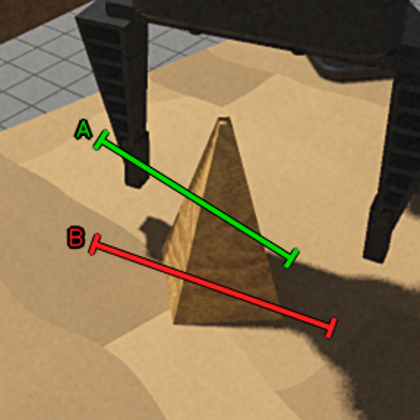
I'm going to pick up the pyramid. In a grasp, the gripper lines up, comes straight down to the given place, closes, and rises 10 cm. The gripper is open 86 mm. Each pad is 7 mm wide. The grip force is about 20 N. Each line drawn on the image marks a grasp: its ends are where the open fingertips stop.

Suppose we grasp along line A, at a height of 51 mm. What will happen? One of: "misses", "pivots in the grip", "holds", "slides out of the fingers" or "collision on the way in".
misses
